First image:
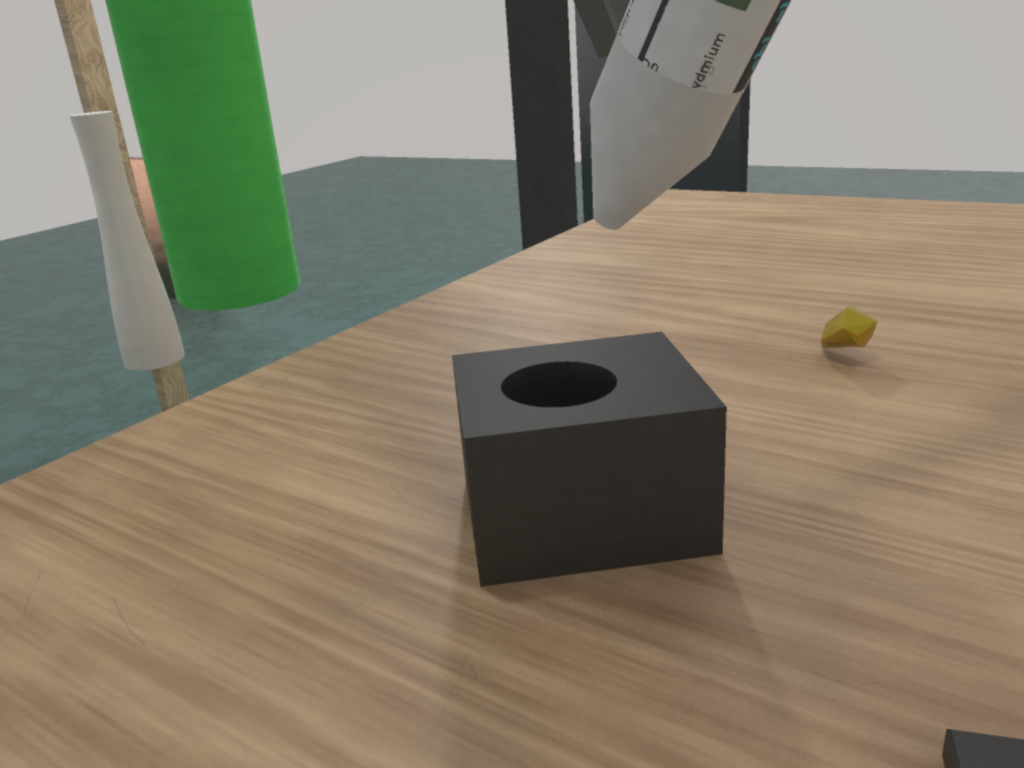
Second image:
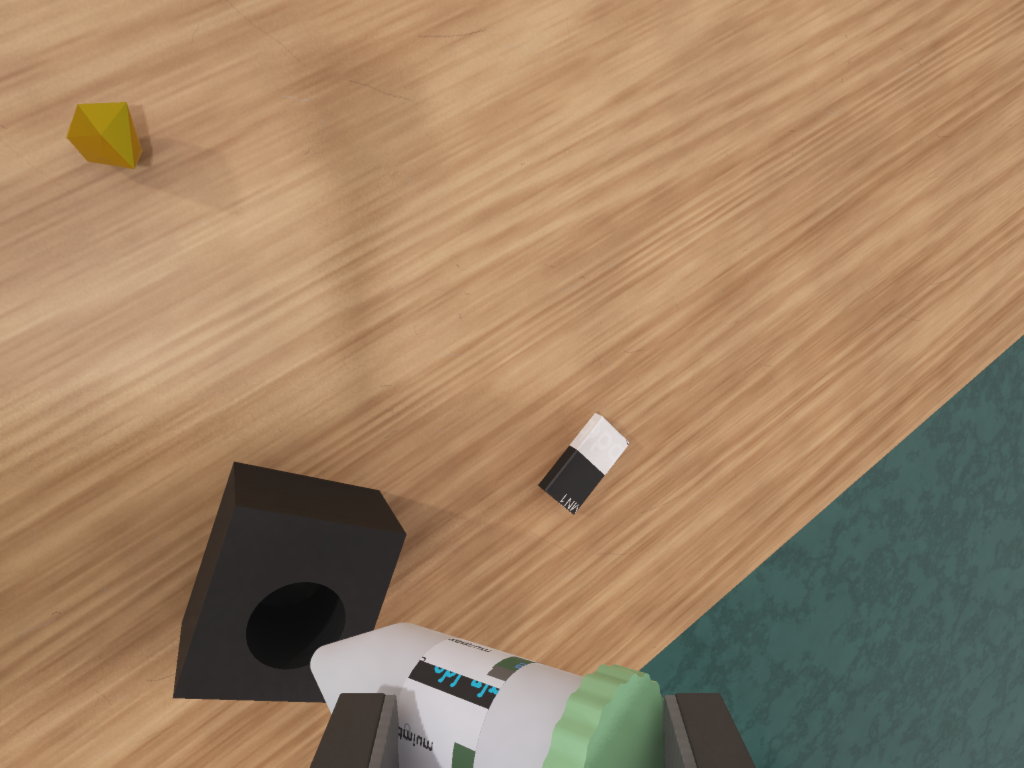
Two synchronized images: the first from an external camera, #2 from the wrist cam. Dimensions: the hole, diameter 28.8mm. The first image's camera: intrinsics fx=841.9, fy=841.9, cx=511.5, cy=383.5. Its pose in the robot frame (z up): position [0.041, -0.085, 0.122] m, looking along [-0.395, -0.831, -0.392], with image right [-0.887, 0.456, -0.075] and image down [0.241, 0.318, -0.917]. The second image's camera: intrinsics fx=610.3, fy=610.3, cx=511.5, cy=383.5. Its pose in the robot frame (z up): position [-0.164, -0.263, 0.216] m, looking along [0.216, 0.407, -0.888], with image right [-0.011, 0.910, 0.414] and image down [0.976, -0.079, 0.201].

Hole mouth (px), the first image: x=558, y=383
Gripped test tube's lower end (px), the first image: x=607, y=220
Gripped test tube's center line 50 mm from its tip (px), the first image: x=704, y=10
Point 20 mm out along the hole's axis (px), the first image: x=554, y=305
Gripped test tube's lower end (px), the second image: x=322, y=660
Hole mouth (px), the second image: x=297, y=626
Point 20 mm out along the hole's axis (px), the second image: x=304, y=666
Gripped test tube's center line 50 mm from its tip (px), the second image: x=477, y=724
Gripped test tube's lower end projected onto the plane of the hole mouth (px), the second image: x=304, y=582
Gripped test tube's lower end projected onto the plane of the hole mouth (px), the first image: x=612, y=373
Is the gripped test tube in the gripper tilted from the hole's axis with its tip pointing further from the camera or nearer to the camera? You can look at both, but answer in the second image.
Further
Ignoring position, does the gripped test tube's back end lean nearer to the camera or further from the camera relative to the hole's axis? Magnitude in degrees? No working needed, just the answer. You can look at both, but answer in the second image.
Nearer, 7°
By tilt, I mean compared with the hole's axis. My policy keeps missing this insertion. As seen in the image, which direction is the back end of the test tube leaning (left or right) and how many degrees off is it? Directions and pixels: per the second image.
Right, 29 degrees
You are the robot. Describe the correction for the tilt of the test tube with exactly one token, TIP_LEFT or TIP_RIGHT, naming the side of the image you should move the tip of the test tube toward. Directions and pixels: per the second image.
TIP_RIGHT
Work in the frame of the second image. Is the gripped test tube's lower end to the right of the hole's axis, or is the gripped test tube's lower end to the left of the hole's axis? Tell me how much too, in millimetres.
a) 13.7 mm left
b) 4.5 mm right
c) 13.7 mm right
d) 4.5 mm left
b
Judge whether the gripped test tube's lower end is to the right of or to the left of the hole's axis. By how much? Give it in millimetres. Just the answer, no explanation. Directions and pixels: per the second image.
Right, 4.5 mm
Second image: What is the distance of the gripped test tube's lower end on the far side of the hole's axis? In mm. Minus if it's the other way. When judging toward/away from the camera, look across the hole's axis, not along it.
-13.4
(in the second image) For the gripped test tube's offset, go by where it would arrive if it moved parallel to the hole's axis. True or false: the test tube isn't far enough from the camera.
True
